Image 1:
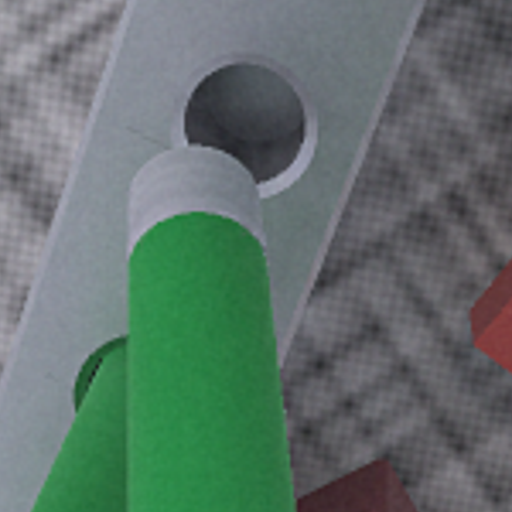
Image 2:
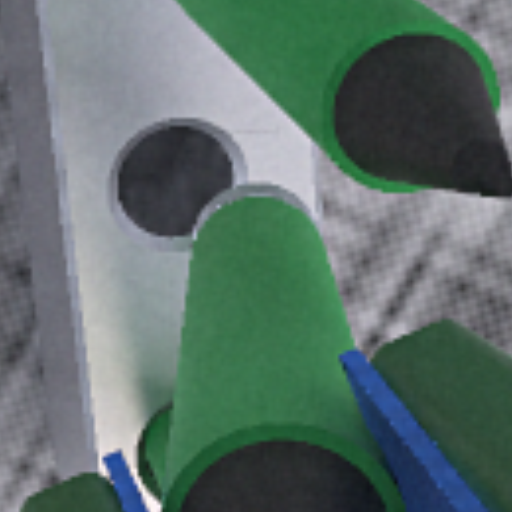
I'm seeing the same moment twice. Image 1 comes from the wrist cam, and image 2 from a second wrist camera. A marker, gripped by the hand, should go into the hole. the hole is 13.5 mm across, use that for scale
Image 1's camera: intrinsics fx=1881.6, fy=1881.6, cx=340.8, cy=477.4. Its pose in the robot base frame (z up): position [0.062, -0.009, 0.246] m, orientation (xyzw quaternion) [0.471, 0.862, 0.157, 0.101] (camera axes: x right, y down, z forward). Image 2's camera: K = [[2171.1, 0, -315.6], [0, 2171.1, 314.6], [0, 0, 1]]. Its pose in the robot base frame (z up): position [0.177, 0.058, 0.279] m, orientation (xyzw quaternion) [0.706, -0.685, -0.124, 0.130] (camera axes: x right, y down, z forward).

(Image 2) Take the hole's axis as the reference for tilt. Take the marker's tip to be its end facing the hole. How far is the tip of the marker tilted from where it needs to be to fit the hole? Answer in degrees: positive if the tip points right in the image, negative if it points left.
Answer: +14°

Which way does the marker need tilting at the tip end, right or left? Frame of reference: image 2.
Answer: Left

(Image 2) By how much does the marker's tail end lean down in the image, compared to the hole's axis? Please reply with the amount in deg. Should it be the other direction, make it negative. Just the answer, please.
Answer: -10

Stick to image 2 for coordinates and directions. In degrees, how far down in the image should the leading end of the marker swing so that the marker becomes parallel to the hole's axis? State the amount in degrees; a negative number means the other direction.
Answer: -10

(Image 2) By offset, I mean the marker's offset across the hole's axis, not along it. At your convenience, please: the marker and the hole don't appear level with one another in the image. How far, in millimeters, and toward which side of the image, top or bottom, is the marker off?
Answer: Toward the top, 3 mm

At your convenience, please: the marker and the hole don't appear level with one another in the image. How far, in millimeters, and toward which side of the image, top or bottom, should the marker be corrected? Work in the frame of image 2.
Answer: Toward the bottom, 3 mm
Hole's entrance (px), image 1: [244, 127]
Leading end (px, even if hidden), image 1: [193, 200]
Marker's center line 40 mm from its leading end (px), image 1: [208, 448]
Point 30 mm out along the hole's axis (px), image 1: [220, 188]
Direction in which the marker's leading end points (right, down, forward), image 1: [-0.09, -0.61, 0.79]
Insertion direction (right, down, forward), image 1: [0.03, -0.37, 0.93]
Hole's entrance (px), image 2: [178, 185]
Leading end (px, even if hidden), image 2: [255, 242]
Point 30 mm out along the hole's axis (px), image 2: [241, 272]
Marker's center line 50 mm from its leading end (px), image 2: [263, 326]
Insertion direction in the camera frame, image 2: [0.00, -0.35, 0.94]
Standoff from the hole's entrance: 28 mm
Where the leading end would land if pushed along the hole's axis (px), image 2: [194, 163]
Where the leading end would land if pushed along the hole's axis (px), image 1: [219, 141]

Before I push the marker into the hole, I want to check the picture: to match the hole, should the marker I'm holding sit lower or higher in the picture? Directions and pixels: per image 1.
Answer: higher

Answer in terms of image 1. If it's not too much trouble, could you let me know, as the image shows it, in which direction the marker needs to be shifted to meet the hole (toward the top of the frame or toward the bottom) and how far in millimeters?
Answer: Toward the top of the frame, 2 mm
